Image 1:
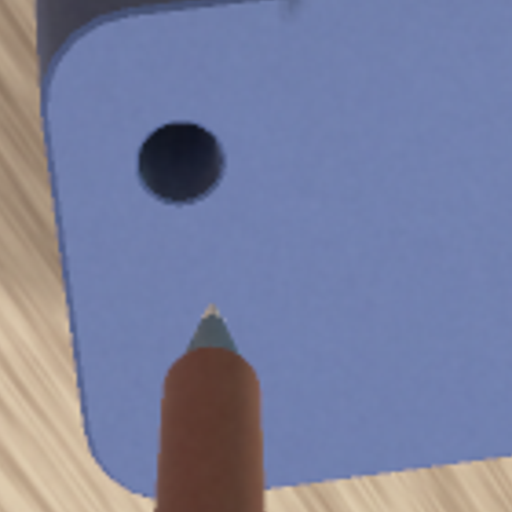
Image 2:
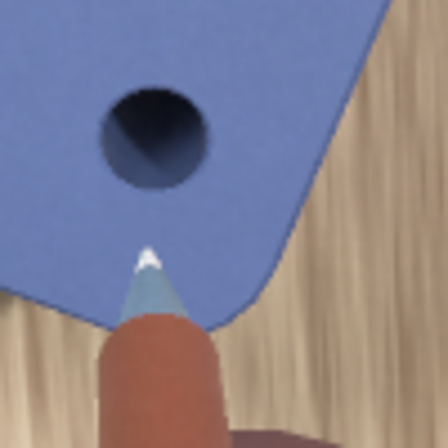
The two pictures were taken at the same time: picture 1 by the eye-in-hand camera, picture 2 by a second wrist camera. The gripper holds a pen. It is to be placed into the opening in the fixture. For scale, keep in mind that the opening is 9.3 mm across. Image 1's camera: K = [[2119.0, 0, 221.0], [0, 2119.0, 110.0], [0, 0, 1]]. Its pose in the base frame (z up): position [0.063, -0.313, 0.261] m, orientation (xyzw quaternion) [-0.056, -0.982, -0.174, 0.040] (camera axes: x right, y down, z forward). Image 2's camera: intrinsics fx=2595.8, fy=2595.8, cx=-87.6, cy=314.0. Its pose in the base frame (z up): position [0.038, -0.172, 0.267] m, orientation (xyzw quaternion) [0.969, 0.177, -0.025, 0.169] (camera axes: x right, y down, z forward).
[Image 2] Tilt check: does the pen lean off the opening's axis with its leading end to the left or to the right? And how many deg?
Left, 3.4°

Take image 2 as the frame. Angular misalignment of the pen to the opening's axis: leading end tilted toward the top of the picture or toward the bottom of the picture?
Up

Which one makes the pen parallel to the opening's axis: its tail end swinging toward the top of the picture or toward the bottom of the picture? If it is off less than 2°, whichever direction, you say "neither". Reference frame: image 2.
Up

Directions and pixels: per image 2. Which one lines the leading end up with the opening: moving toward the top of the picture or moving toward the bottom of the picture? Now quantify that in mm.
Down, 0.7 mm

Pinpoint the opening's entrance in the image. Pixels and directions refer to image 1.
[180, 163]

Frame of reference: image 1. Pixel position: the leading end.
[212, 307]

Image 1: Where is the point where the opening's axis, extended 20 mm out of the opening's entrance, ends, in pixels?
[196, 234]

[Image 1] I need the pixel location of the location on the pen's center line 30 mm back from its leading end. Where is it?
[210, 444]

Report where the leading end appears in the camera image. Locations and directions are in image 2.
[147, 254]

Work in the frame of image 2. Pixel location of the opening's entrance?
[154, 141]

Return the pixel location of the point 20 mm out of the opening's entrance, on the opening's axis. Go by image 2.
[149, 205]

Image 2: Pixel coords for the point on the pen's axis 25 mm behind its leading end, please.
[161, 404]

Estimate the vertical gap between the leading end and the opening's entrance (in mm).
35.6 mm

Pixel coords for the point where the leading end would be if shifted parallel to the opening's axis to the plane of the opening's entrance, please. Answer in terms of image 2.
[156, 133]

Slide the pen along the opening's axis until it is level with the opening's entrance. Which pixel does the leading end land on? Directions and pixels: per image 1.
[181, 169]
